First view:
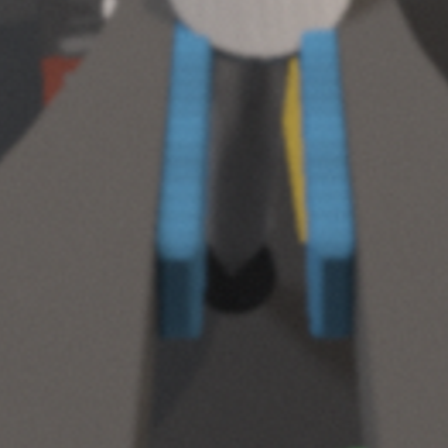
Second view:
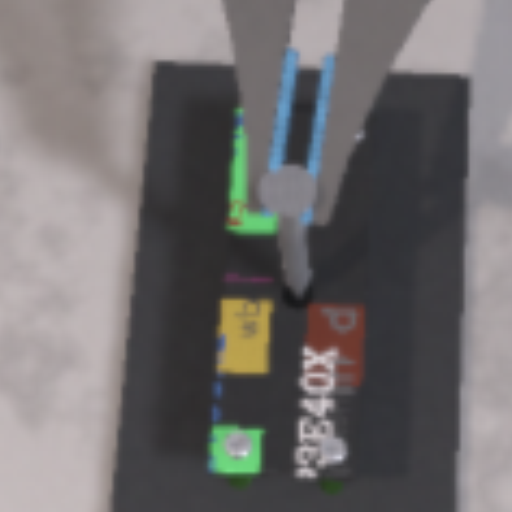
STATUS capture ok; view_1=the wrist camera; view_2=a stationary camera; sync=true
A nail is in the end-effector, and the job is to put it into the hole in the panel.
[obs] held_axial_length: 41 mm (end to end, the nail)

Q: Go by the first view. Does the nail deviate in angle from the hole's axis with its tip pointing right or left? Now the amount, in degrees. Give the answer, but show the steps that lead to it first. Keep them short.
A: Tip at x=231, y=269
30 mm back along its center line: x=250, y=68
If it were straight, that would be at x=227, y=68
The difference has a component of 23.1 px right
At about 15.01 px/mm, that's 23.1 / 15.01 = 1.5 mm
Its back end leans asin(1.5 / 30) = 3° that way, so its tip points left
Final answer: 3° left
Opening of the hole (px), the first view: x=234, y=272
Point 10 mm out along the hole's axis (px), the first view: x=233, y=212
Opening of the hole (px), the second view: x=297, y=295
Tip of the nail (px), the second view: x=298, y=295
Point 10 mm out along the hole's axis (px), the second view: x=297, y=270
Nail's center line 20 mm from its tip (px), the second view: x=293, y=245
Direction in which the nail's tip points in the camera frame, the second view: [0.06, 0.56, 0.83]
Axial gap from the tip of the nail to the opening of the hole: 0.2 mm
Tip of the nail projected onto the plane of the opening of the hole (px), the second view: x=298, y=295
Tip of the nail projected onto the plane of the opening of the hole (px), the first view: x=231, y=270
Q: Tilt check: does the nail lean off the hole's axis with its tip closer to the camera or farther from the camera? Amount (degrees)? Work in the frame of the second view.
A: 1° closer
